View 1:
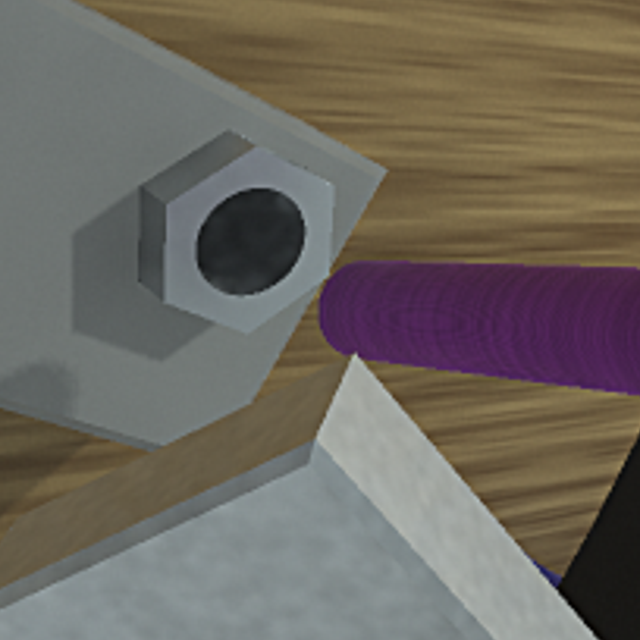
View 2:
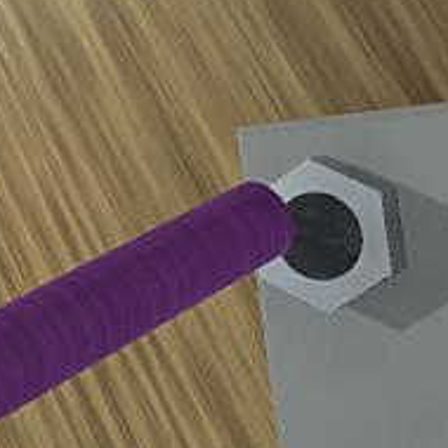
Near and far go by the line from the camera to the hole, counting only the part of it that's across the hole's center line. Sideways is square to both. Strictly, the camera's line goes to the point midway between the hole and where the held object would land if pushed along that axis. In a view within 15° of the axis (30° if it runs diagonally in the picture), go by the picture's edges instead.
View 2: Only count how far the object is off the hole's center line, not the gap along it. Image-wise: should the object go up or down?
Down
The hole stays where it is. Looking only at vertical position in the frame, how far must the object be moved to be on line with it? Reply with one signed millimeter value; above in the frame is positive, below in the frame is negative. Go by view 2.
-6 mm
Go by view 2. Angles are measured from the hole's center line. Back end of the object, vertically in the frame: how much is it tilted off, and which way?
7.9°, down
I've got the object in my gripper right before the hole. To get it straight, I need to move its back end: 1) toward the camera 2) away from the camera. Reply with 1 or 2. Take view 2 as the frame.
1
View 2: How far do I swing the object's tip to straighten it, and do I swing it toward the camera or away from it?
18.2°, away from the camera
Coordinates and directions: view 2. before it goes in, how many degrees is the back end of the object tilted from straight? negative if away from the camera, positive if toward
-18.2°
